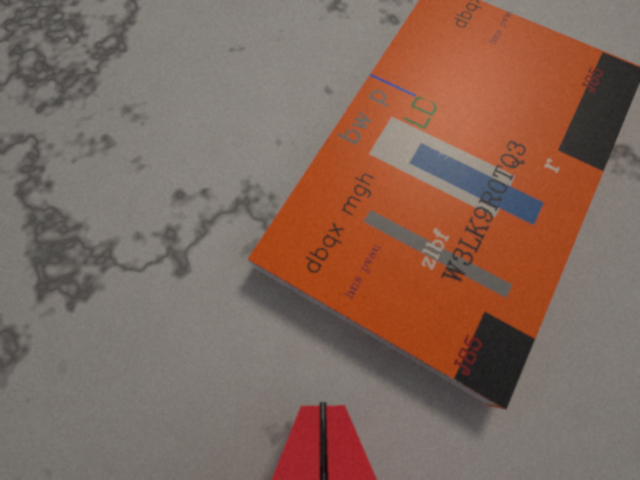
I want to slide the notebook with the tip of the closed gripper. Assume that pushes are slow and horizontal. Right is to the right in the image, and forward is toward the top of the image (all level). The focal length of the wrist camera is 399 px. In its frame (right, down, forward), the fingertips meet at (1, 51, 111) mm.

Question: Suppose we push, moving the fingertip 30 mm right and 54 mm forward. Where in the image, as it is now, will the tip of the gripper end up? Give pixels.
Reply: (416, 238)

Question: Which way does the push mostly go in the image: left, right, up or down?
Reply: up

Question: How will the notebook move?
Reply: It slides along with almost no turn.

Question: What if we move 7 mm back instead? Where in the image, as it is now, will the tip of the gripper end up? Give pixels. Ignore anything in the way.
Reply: (323, 451)

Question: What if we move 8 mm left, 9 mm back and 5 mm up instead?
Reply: (292, 459)
